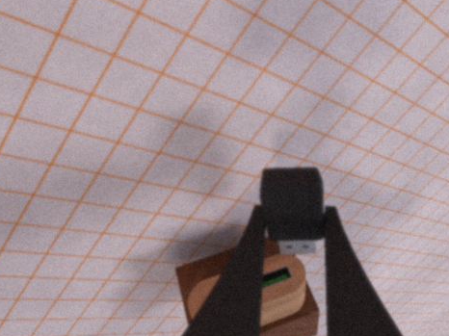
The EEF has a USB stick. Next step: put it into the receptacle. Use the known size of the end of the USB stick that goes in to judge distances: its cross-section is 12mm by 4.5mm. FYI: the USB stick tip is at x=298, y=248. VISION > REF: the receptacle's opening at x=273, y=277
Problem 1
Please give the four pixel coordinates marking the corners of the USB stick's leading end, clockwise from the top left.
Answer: x=280, y=242, x=316, y=241, x=316, y=254, x=280, y=254

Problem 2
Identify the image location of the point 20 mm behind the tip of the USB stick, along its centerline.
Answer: x=294, y=218

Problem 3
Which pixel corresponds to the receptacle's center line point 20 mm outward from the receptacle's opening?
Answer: x=272, y=248

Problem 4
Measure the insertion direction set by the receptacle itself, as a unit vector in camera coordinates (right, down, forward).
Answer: [-0.01, 0.71, 0.70]

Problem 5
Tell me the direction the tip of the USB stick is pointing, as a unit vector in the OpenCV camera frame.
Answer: [0.05, 0.64, 0.77]

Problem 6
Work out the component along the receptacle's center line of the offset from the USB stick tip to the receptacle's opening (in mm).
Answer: 20.1

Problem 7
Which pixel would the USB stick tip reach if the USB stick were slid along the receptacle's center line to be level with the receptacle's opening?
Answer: x=297, y=277

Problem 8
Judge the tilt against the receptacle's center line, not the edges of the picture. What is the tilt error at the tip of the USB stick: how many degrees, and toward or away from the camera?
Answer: 5.8° away from the camera

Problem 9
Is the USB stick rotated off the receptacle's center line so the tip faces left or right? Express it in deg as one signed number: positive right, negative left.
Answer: 3.9

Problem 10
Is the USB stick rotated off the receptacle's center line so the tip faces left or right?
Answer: Right

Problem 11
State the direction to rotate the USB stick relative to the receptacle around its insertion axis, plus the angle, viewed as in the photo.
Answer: counterclockwise, 22.4°
